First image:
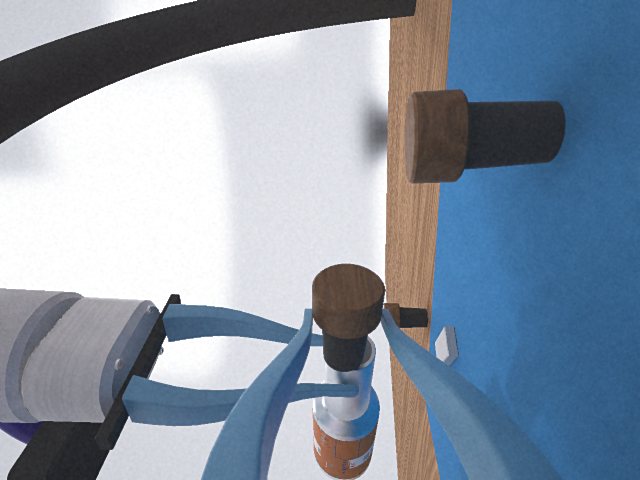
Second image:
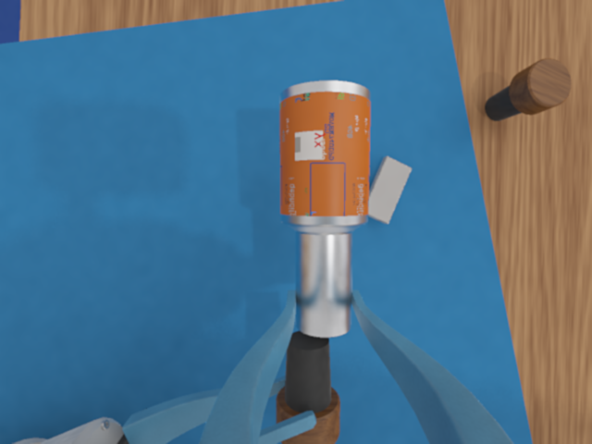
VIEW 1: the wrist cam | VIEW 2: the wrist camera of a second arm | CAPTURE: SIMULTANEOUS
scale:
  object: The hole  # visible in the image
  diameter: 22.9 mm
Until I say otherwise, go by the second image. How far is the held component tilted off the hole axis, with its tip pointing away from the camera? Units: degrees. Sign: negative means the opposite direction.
-1

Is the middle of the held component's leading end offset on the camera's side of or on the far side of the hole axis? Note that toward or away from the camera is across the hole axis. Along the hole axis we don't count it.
Camera's side

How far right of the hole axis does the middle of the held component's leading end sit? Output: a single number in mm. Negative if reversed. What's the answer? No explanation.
-7.3

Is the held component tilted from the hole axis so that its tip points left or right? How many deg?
0 degrees
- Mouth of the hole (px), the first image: [350, 348]
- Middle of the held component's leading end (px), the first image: [343, 354]
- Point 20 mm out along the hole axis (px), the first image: [352, 322]
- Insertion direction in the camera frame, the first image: [-0.01, 0.83, 0.55]
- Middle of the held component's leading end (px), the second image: [308, 339]
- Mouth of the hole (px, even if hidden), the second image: [323, 325]
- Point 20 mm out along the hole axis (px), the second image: [323, 364]
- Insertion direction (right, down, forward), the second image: [0.00, -1.00, -0.09]
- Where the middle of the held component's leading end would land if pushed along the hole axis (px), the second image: [308, 329]
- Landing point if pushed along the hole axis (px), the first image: [342, 360]
